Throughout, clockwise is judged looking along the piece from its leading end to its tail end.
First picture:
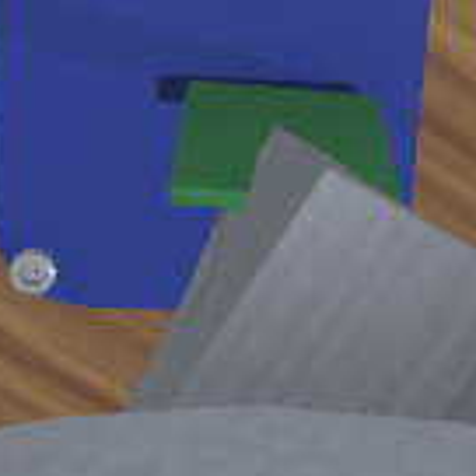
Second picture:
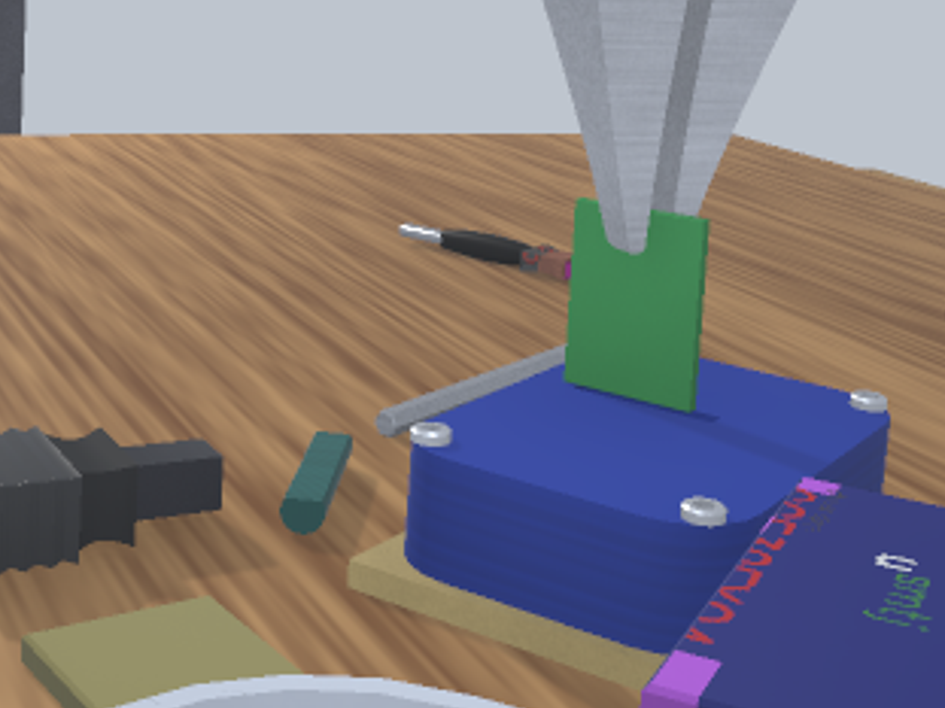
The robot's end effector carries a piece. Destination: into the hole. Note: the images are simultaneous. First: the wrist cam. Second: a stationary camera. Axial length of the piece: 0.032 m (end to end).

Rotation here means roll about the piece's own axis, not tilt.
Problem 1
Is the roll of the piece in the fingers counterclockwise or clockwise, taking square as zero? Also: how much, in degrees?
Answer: Clockwise, 25.6 degrees
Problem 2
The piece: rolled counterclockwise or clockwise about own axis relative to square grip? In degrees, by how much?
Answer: Clockwise, 25.6 degrees
